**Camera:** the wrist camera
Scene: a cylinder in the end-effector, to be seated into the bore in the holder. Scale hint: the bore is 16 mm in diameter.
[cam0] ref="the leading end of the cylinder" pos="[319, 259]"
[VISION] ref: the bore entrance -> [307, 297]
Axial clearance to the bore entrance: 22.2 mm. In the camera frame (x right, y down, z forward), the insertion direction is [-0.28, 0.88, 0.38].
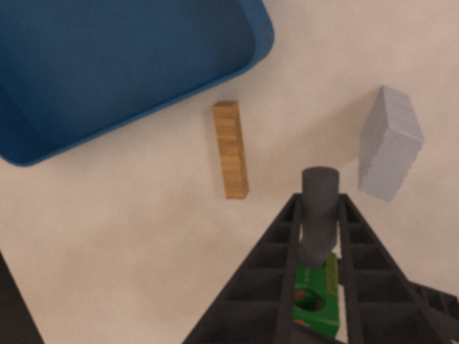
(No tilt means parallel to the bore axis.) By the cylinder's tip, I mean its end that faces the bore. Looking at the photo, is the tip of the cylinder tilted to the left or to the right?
To the right.
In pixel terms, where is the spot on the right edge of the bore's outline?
[323, 302]
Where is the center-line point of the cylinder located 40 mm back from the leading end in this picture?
[320, 177]
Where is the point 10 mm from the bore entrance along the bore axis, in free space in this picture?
[313, 280]
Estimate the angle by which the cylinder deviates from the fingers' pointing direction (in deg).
90°
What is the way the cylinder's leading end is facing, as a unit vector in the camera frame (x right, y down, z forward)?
[-0.01, 0.94, 0.35]
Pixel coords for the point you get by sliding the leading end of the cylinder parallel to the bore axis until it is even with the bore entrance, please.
[306, 297]
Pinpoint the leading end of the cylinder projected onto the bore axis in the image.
[320, 259]
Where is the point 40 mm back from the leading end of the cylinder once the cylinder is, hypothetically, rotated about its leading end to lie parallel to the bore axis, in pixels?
[347, 182]
